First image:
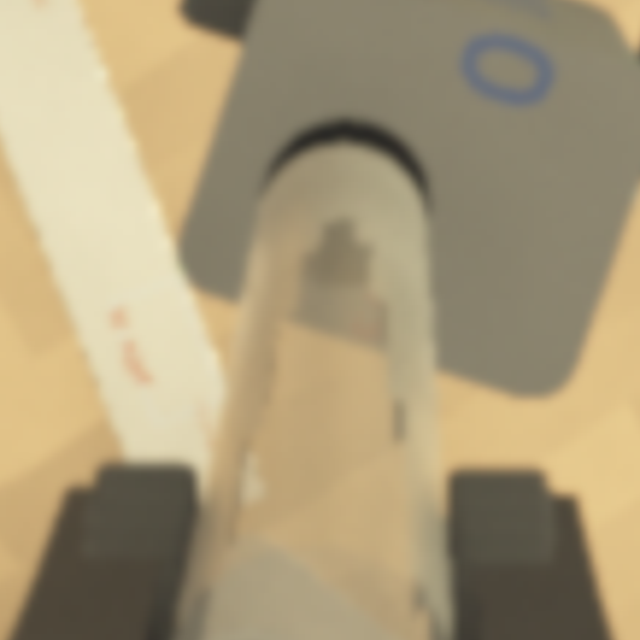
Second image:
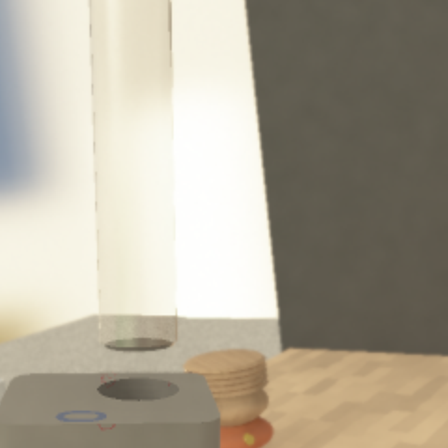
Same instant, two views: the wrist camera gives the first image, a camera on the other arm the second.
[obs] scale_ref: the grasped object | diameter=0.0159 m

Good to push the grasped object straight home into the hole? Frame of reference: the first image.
Yes. It's lined up and straight, so guide it straight in.
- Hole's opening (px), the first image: (345, 202)
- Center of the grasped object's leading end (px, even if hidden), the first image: (341, 224)
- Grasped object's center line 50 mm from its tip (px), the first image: (330, 396)
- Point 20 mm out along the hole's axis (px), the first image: (340, 250)
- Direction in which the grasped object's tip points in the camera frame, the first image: [-0.02, -0.07, 1.00]
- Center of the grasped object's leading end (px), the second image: (138, 344)
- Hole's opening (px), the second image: (138, 388)
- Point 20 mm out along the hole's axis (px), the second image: (137, 293)
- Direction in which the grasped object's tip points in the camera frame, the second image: [0.03, 0.99, 0.13]
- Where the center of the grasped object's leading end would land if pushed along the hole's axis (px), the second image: (138, 388)
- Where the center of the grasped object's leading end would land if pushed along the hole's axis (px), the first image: (344, 203)
